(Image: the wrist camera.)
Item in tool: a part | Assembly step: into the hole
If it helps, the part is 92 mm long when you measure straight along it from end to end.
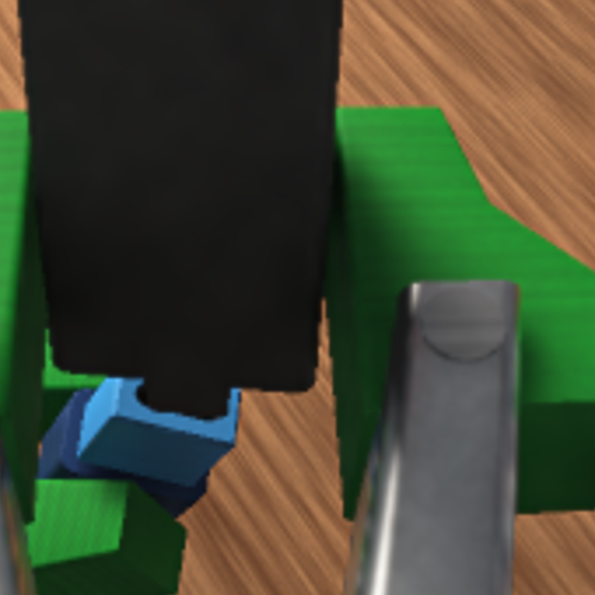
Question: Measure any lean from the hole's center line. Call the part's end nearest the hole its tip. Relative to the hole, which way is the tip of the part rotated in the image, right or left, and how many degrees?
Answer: Right, 18 degrees
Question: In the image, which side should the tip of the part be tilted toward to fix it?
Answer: Left
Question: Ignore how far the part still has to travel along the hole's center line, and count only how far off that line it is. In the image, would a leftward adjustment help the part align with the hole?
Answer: No
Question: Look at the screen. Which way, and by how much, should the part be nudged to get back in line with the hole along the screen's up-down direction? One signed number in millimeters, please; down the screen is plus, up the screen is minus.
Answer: -3.5 mm
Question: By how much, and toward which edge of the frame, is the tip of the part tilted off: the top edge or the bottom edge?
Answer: 10° toward the bottom edge
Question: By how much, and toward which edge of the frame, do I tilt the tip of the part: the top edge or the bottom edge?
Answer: 10° toward the top edge
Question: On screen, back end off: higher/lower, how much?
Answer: Higher, 10°
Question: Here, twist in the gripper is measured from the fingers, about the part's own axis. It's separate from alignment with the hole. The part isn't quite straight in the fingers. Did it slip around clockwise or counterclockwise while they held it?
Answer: It slipped around clockwise, 7 degrees.
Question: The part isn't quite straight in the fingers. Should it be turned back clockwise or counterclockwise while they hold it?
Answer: It should be turned back counterclockwise, 7 degrees.
